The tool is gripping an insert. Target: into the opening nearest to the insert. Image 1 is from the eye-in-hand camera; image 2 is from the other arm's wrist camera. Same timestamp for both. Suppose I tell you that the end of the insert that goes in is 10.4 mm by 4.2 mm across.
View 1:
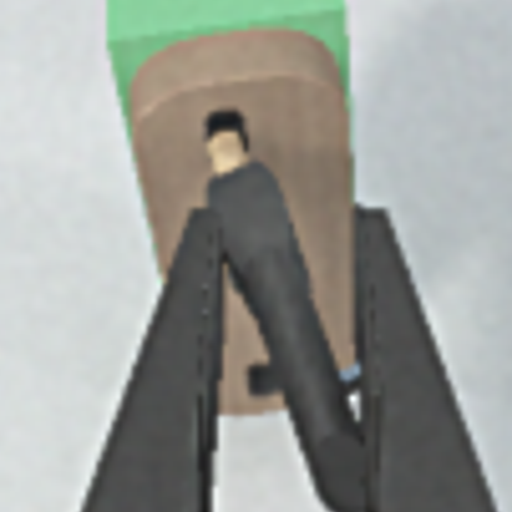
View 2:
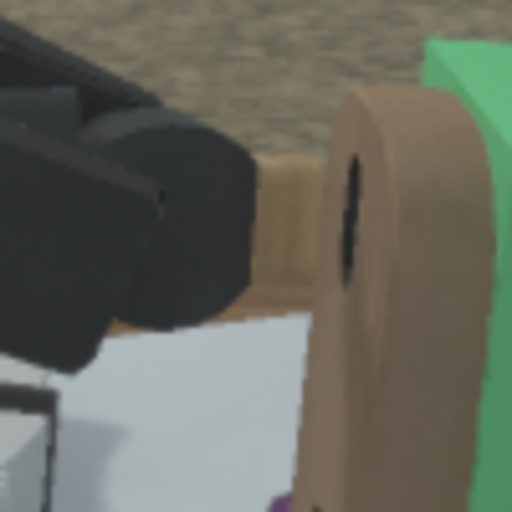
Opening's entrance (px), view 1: (226, 136)
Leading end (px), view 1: (228, 156)
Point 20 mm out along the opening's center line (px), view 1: (241, 270)
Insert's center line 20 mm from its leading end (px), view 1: (275, 285)
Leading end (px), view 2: (311, 217)
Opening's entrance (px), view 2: (350, 221)
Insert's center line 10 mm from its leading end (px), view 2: (199, 216)
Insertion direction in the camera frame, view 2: [0.99, 0.07, 0.13]
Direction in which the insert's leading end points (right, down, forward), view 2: [0.95, 0.06, 0.31]
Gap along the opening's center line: 3.3 mm
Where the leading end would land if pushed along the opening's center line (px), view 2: (350, 219)
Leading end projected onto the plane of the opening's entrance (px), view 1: (226, 136)
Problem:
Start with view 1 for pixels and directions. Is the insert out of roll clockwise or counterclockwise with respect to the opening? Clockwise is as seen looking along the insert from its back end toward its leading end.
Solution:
Counterclockwise
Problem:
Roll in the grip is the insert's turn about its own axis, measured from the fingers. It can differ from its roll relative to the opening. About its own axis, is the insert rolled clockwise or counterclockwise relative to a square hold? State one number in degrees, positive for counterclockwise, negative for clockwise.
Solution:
12
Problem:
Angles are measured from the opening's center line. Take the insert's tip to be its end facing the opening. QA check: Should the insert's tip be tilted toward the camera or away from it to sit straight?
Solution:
The tip should be tilted 2° toward the camera.
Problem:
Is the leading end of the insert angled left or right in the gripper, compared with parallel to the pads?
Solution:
Left
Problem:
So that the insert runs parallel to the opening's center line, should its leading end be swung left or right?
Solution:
Right
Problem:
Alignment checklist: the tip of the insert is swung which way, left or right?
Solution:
left
